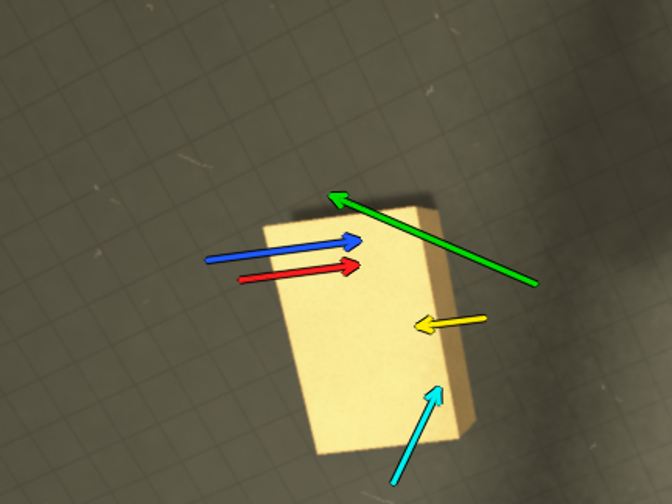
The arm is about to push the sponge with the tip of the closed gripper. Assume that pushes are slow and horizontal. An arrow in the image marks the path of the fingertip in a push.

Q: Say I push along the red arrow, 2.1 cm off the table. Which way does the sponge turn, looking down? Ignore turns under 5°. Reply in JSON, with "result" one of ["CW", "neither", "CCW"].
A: {"result": "CW"}
